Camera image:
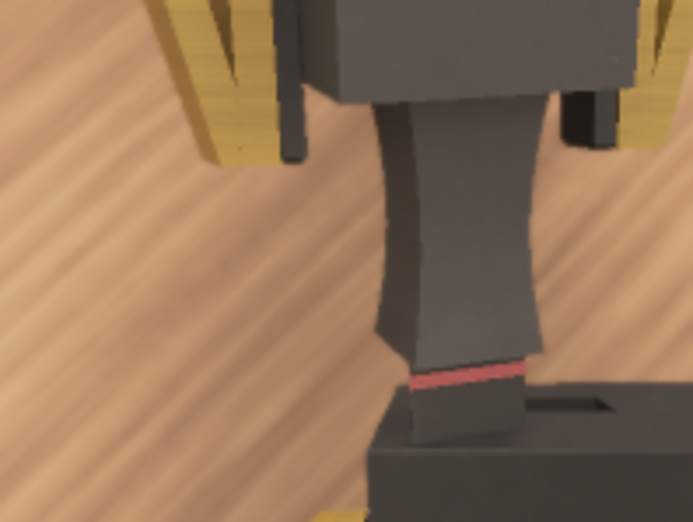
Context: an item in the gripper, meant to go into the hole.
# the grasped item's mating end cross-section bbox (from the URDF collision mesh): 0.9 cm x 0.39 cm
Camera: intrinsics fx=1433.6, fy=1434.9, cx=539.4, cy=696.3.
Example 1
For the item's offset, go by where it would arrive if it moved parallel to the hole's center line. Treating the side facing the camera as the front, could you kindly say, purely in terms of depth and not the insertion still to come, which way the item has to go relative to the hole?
Toward the back
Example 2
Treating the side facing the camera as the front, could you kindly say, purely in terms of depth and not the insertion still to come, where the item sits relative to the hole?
In front of it
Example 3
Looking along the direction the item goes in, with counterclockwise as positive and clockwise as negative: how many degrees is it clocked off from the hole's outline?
26°
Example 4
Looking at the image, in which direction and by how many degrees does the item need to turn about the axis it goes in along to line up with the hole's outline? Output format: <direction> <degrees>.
clockwise 26
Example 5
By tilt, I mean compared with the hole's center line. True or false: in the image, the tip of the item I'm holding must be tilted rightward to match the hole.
True
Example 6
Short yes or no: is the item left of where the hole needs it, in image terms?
Yes
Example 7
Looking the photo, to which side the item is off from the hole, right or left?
Left
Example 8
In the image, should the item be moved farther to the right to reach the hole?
Yes
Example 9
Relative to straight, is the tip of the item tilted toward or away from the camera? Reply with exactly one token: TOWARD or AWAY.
AWAY
